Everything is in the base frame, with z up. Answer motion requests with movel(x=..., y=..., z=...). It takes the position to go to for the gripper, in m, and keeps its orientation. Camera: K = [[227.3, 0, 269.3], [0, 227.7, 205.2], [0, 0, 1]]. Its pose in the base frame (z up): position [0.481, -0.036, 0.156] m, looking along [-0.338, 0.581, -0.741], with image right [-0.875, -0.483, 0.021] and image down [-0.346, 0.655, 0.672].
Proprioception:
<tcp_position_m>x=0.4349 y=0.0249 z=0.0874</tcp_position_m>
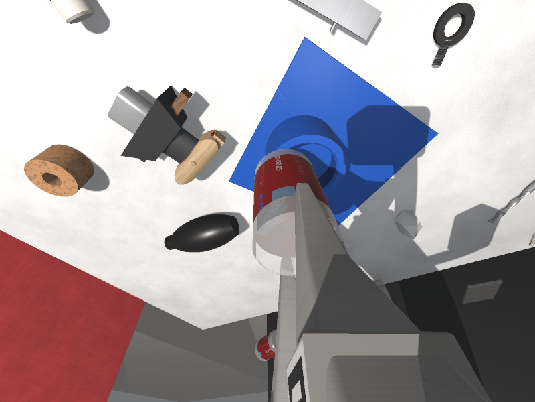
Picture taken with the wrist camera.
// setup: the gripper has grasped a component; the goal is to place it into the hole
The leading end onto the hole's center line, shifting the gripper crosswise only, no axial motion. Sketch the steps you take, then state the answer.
Now at x=0.4349 y=0.0249 z=0.0874
Move by x=-0.0138 y=-0.0058 z=0.0000
x: 0.4349 - 0.0138 = 0.4211
y: 0.0249 - 0.0058 = 0.0191
z: 0.0874 + 0.0000 = 0.0874
Answer: movel(x=0.4211, y=0.0191, z=0.0874)

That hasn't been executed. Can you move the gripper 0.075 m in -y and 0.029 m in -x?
movel(x=0.4059, y=-0.0501, z=0.0874)
